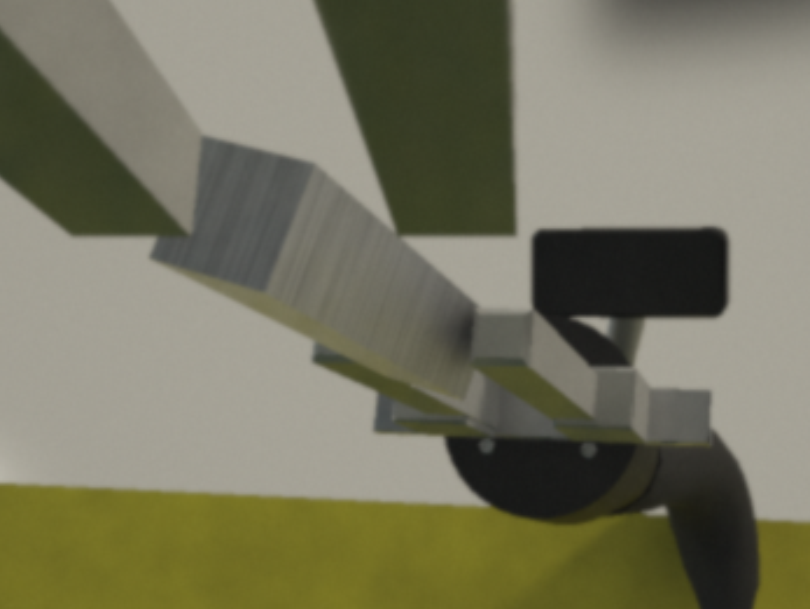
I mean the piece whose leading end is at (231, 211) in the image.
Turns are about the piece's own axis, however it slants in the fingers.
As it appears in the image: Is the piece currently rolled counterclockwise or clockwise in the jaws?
Clockwise
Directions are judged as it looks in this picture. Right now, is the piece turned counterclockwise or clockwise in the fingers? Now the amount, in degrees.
Clockwise, 15°
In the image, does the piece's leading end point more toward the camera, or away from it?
Toward
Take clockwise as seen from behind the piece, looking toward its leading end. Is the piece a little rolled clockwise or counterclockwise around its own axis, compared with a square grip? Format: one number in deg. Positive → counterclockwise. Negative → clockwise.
15
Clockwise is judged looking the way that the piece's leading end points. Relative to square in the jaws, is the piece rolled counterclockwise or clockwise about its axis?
Counterclockwise
